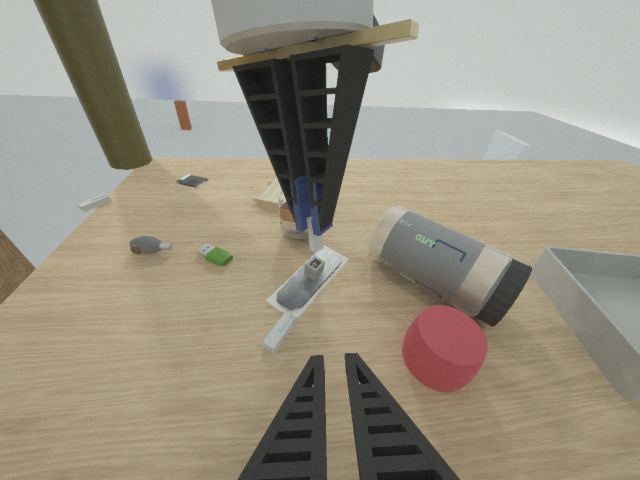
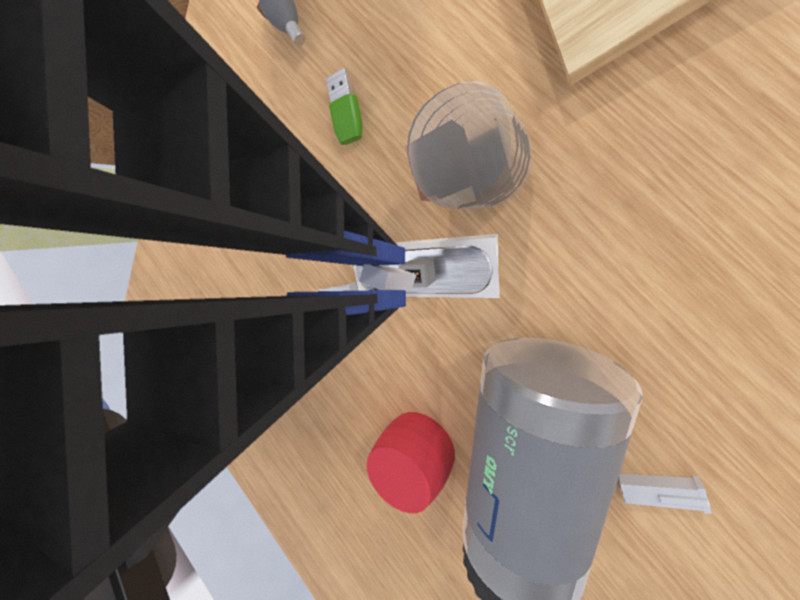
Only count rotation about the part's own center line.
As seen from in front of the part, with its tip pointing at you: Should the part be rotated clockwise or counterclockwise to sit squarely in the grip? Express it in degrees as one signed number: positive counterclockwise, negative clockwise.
-20
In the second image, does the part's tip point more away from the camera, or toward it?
away
